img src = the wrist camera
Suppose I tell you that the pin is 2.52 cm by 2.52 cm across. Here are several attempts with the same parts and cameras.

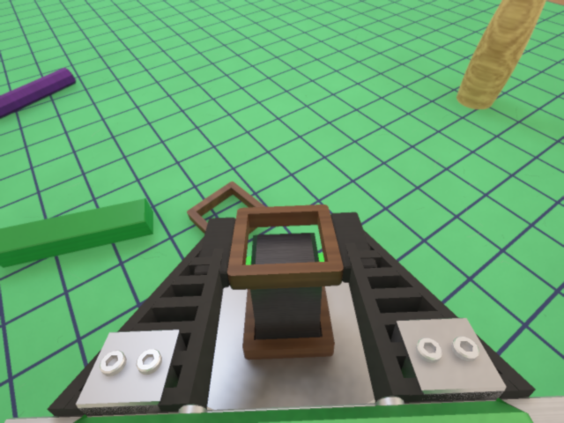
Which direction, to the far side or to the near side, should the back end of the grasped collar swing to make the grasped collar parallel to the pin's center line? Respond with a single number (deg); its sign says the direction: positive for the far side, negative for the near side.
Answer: 0
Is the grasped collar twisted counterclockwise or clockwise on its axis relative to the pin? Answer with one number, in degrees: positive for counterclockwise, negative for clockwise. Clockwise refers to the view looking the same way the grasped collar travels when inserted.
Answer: 0
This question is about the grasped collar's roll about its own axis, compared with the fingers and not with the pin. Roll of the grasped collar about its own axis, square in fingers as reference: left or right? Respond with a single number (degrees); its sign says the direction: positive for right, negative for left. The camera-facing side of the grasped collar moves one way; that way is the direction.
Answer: 0
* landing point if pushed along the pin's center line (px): (284, 251)
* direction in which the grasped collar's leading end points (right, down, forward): [0.04, 0.81, 0.59]

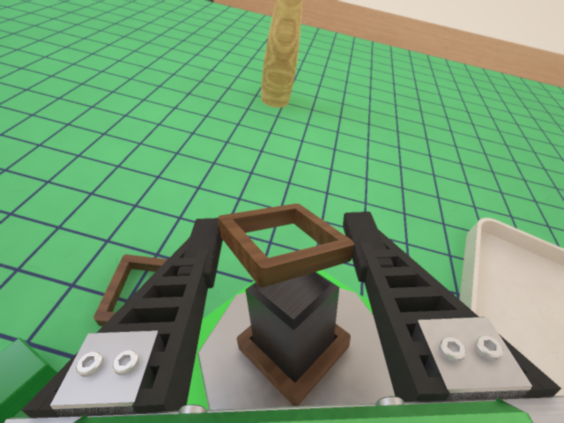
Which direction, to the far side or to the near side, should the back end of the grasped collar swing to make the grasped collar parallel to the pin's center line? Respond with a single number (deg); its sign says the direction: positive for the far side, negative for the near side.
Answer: -11
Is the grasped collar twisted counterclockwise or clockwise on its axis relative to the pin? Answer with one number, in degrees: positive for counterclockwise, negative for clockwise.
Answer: -15
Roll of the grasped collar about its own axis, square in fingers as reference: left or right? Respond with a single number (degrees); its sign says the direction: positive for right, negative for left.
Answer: 30
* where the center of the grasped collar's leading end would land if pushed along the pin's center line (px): (283, 272)
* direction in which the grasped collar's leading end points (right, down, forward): [-0.09, 0.90, 0.42]

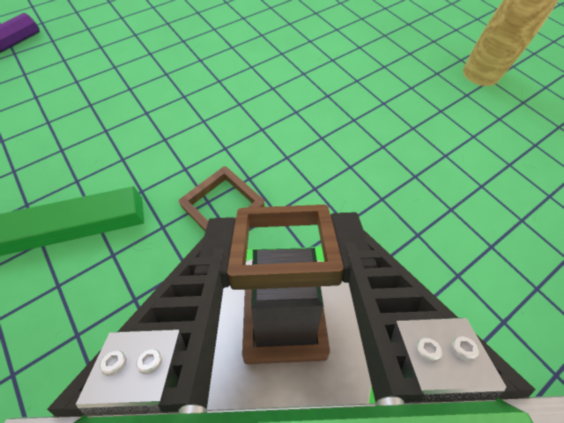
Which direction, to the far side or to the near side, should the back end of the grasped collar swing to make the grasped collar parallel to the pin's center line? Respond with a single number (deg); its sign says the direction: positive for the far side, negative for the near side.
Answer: -10
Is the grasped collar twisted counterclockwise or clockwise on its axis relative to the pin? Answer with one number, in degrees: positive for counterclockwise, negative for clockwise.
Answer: -1
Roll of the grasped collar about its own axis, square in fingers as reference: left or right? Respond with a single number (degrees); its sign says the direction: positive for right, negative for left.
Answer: 0
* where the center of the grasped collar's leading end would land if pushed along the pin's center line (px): (284, 258)
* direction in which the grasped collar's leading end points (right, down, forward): [0.04, 0.81, 0.59]

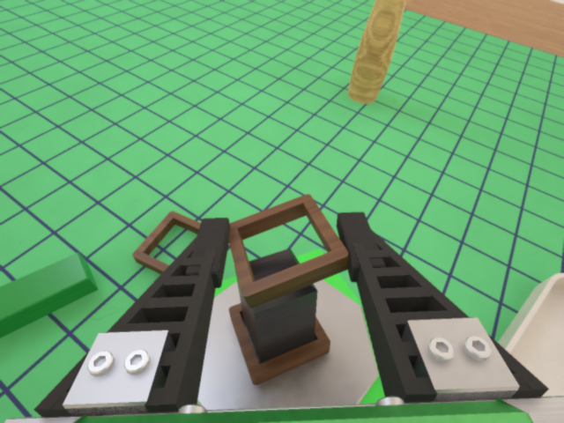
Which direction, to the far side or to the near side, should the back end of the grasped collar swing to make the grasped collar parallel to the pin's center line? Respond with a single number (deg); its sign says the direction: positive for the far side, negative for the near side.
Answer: 4
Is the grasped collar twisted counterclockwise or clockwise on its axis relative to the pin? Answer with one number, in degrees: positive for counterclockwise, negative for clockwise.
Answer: -6
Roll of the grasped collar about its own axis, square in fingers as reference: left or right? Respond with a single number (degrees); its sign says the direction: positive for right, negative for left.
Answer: 16
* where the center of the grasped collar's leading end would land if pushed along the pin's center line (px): (285, 271)
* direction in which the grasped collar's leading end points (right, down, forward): [0.22, 0.72, 0.65]

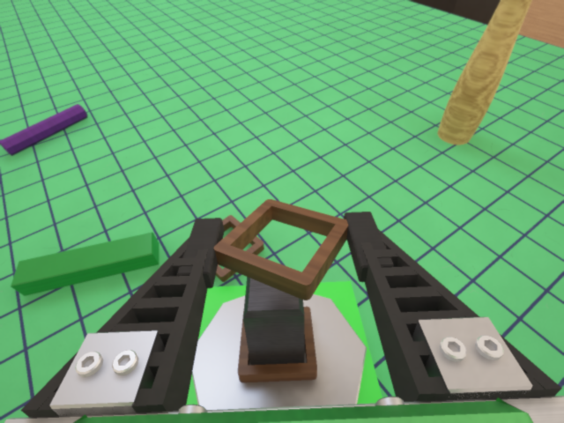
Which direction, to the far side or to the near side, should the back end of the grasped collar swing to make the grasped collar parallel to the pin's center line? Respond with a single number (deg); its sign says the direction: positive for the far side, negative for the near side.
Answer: 0
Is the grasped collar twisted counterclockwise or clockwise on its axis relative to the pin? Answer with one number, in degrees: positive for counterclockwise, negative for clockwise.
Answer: -31
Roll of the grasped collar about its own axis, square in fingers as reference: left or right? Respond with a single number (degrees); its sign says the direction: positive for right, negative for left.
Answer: -31
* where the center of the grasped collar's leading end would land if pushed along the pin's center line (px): (287, 301)
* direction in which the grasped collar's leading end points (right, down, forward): [0.04, 0.83, 0.56]
